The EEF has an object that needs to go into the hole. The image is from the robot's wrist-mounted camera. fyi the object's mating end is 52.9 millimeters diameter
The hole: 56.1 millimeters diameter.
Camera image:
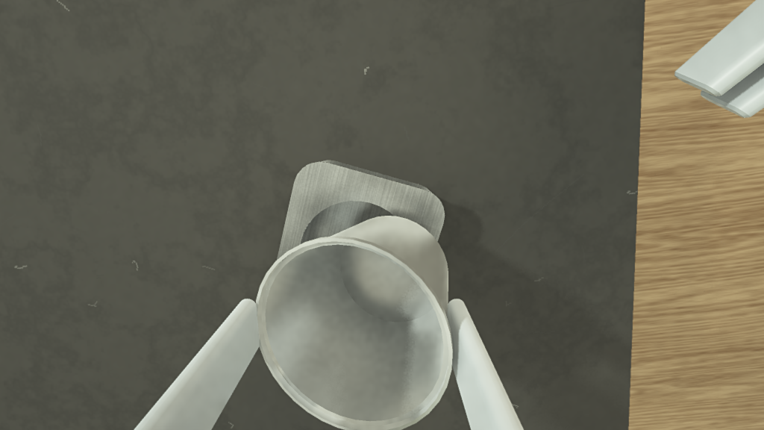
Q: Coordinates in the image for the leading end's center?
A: (391,270)

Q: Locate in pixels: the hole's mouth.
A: (355,257)

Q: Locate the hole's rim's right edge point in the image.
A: (412,262)

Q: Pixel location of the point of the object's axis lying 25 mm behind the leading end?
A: (375,294)

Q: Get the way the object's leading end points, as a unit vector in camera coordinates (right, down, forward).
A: [0.27, -0.17, 0.95]

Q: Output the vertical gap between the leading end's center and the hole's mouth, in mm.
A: 7.3

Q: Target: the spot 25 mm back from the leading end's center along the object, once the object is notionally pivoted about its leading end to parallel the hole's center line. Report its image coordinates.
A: (392,296)

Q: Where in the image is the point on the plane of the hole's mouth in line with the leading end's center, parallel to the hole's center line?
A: (390,264)

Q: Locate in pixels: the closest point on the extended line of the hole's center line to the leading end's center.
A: (354,262)

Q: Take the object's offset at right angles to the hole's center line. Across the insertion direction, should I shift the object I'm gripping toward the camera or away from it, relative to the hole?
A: I should shift it toward the camera.

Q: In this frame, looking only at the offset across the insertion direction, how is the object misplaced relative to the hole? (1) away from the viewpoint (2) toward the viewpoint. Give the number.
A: 1

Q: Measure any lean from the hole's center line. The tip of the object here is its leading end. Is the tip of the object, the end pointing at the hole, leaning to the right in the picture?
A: Yes
